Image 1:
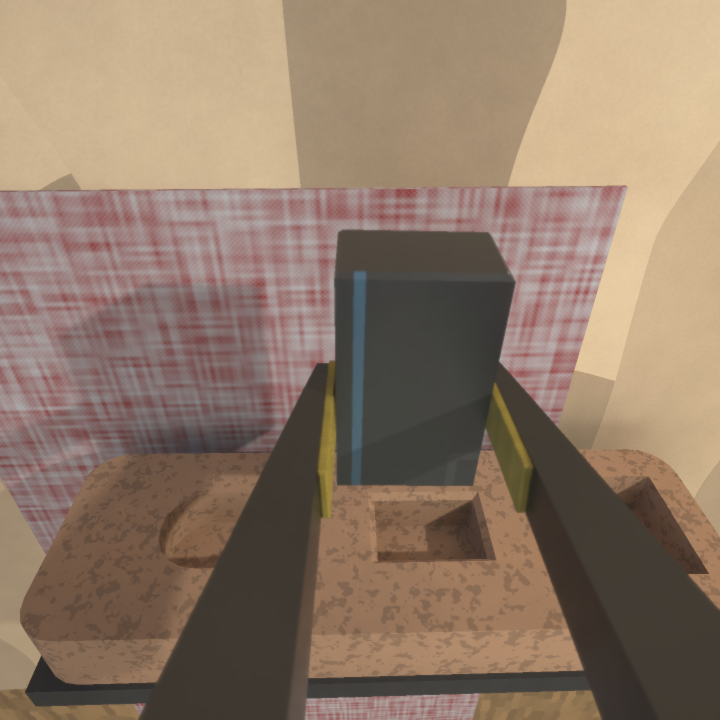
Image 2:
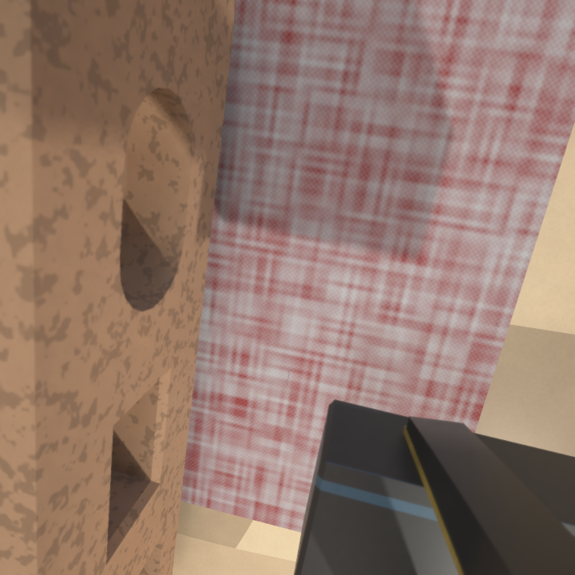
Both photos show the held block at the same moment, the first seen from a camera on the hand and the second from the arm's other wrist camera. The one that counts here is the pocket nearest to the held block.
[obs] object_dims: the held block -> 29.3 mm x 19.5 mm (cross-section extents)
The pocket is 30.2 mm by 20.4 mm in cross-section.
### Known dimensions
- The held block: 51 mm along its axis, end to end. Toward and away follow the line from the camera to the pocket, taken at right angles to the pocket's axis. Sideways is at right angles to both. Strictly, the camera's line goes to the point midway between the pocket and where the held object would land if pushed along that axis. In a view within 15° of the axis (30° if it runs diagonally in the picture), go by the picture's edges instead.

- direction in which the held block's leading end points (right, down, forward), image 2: [-0.97, -0.21, 0.11]
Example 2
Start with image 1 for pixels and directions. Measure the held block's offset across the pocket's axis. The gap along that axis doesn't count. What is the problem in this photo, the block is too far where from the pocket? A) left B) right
A
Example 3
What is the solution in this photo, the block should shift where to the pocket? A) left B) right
B
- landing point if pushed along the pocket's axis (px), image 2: [119, 443]
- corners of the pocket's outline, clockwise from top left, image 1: [374, 497], [473, 495], [488, 554], [378, 556]
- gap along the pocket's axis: 37.5 mm
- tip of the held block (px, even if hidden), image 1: [401, 455]
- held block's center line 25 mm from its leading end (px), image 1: [409, 368]
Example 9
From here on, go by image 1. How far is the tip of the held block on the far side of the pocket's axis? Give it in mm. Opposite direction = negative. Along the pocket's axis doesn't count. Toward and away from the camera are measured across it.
-11.4
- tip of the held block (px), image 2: [310, 494]
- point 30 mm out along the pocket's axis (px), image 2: [272, 495]
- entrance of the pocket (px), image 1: [428, 524]
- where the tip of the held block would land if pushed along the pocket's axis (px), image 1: [393, 553]
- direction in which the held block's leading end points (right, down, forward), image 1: [-0.02, 0.81, 0.59]
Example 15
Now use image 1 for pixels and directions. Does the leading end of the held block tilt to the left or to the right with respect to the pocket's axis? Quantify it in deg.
0 degrees
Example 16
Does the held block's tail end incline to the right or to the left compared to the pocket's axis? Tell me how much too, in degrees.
0 degrees
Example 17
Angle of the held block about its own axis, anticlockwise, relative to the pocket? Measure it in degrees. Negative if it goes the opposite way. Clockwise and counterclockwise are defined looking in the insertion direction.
-1
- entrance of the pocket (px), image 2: [140, 459]
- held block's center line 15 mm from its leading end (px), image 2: [392, 516]
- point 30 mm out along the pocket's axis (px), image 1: [439, 449]
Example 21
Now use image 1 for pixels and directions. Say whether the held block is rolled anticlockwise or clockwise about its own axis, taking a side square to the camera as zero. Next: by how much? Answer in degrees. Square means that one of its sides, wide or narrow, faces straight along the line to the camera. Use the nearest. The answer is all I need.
8 degrees anticlockwise
